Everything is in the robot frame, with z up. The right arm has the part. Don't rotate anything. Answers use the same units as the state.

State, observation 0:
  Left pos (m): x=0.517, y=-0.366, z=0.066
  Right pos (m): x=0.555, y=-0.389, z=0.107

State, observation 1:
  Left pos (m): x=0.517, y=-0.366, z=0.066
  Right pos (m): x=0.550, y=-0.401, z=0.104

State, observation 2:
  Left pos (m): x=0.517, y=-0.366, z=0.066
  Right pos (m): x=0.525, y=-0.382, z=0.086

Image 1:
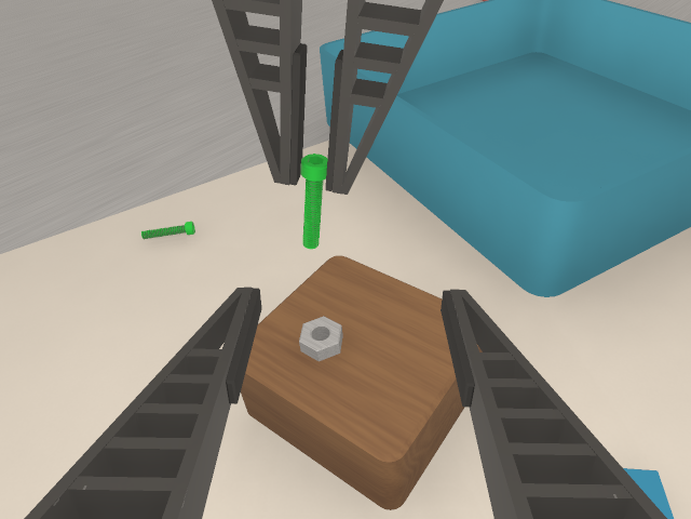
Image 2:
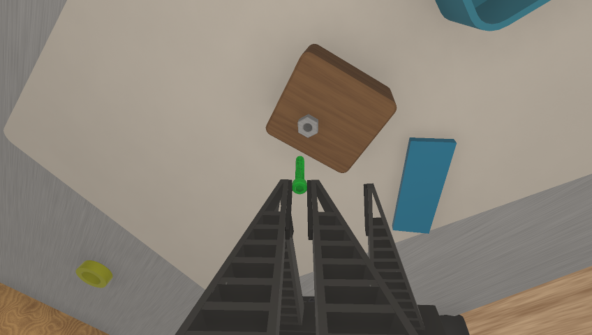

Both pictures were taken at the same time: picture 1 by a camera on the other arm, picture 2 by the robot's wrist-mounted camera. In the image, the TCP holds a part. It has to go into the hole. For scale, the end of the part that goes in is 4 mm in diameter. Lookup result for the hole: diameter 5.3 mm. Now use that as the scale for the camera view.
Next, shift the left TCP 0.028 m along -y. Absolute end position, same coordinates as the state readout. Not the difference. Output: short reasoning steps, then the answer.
Now at x=0.517, y=-0.366, z=0.066
Move by x=0.000, y=-0.028, z=0.000
x: 0.517 + 0.000 = 0.517
y: -0.366 - 0.028 = -0.394
z: 0.066 + 0.000 = 0.066
Final answer: x=0.517, y=-0.394, z=0.066
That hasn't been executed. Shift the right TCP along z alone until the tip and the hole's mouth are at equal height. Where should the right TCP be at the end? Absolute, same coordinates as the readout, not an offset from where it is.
x=0.525, y=-0.382, z=0.052
